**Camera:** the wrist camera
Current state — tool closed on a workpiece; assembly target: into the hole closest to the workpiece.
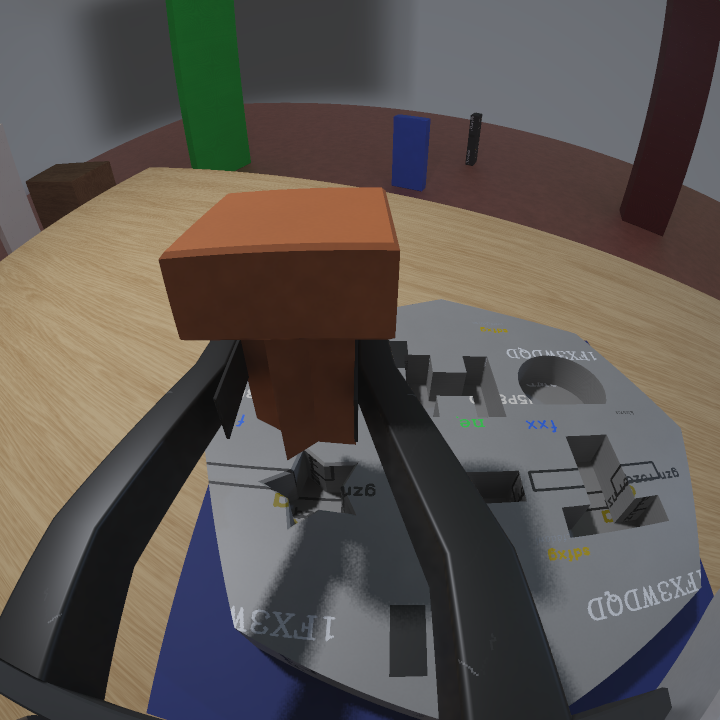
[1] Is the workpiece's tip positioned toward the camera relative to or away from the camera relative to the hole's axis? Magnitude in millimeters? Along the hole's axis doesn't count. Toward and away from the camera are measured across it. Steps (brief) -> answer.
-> Tip at (310, 419), hole at (312, 485)
Gap along the axis ≈ 29.7 mm
Pushed straight in, it lands at (318, 476)
Its miss has a component of 8.1 px away from the camera
Scale that way ≈ 2.28 px/mm
Offset = 8.1 / 2.28 = 3.6 mm
Final answer: away, 3.6 mm

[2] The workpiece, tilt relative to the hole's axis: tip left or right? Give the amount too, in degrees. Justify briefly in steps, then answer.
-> Tip at (310, 419)
50 mm back along its center line: (295, 266)
If it were straight, that would be at (295, 266)
The difference has a component of 0.0 px left
At about 4.35 px/mm, that's 0.0 / 4.35 = 0.0 mm
Its tail end leans asin(0.0 / 50) = 0° that way
Final answer: 0°

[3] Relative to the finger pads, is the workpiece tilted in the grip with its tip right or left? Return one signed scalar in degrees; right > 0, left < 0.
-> 0

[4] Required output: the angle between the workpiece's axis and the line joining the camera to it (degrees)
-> 44°

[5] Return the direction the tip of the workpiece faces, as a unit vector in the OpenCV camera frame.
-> [0.00, 0.79, 0.61]
